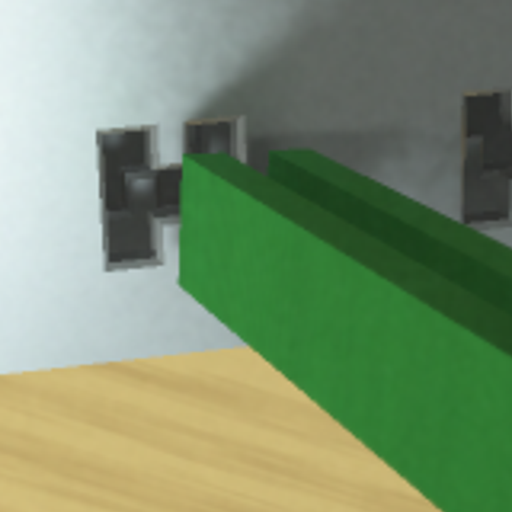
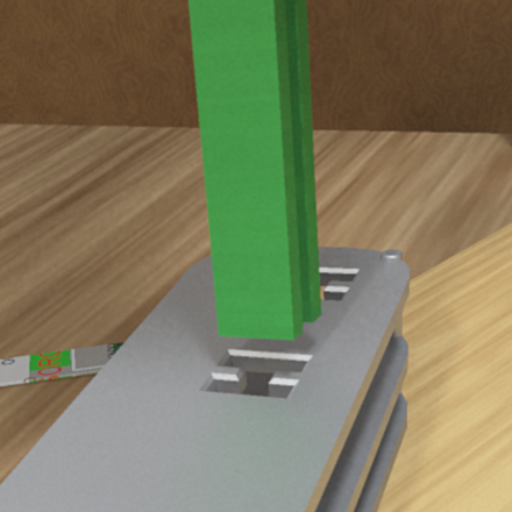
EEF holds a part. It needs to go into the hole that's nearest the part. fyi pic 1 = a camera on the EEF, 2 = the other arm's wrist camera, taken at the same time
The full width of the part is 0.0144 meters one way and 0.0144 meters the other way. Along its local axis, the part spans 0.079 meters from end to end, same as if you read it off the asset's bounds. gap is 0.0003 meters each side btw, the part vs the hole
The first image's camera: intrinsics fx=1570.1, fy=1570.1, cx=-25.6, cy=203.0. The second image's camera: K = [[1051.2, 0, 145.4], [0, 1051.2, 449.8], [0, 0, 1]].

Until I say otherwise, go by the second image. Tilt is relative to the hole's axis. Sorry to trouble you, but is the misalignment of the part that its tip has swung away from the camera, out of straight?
No
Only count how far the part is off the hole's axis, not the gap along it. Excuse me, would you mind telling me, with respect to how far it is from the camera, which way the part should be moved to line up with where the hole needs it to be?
Nearer the camera
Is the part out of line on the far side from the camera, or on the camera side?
On the far side from the camera, 5.5 mm.
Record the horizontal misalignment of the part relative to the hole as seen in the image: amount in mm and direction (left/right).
3.1 mm right
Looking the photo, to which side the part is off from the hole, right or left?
Right
